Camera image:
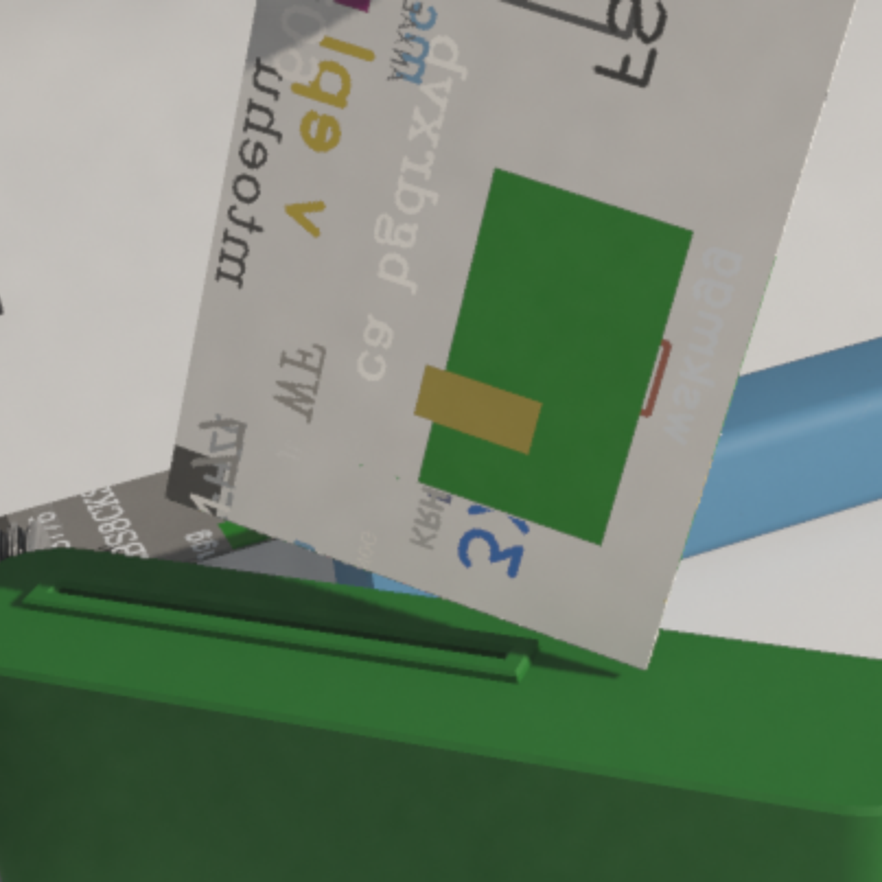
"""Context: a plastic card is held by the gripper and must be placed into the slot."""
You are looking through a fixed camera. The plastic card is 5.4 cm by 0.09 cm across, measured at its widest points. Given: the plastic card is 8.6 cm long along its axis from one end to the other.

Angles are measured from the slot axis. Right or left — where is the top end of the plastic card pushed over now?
It is pushed over to the right.
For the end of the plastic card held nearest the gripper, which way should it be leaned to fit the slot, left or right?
left
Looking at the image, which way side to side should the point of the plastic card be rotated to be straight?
Right
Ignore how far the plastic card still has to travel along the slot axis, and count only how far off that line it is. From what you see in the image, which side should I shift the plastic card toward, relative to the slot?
The left
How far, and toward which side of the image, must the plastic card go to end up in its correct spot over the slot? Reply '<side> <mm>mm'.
left 14.2mm
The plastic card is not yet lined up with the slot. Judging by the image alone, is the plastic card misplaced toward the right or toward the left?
Toward the right
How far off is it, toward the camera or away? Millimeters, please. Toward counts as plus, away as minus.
+8.6 mm
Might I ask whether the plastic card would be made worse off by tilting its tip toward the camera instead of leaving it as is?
Yes
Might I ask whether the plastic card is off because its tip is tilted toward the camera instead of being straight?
Yes
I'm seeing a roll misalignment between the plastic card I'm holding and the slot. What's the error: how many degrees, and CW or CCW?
3.3° CCW
